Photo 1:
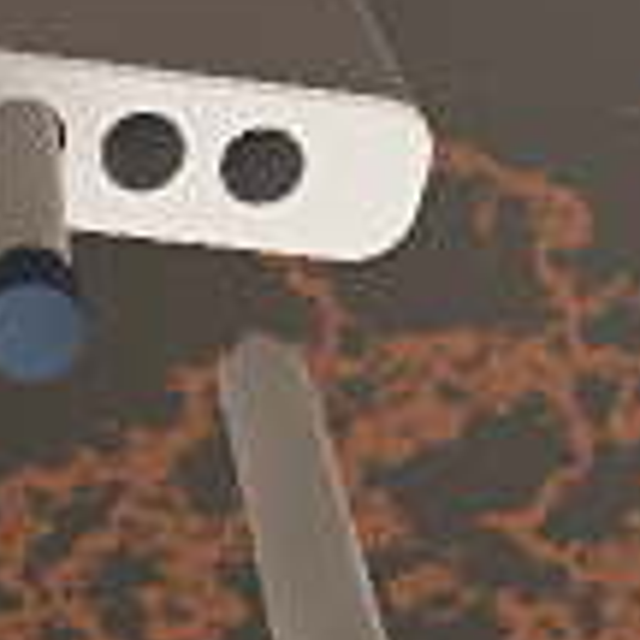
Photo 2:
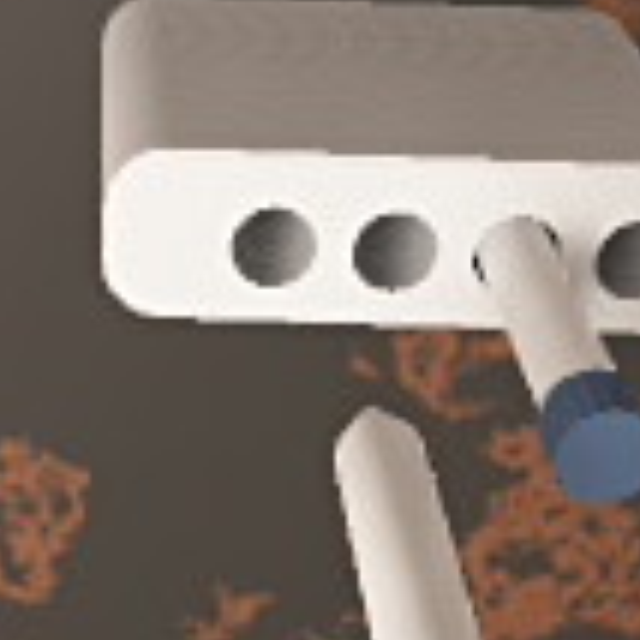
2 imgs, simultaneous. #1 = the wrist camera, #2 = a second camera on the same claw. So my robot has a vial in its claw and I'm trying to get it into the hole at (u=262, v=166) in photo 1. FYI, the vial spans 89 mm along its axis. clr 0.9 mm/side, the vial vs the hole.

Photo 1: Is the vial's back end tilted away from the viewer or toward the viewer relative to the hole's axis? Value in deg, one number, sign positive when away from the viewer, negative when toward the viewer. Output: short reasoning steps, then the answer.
If it were straight, the vial would be seen about 30° from end-on
It's seen about 30° from end-on
Its back end leans 30 - 30 = 0°
Answer: 0
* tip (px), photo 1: [253, 339]
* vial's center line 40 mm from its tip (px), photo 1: [310, 564]
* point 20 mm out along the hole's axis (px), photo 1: [284, 238]
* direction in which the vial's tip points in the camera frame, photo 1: [0.00, -0.56, 0.83]
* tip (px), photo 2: [369, 416]
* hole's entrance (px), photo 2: [273, 247]
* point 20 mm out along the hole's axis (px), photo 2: [287, 320]
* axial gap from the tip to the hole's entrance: 43.7 mm
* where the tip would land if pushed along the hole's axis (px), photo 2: [325, 243]
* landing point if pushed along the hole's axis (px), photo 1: [210, 166]
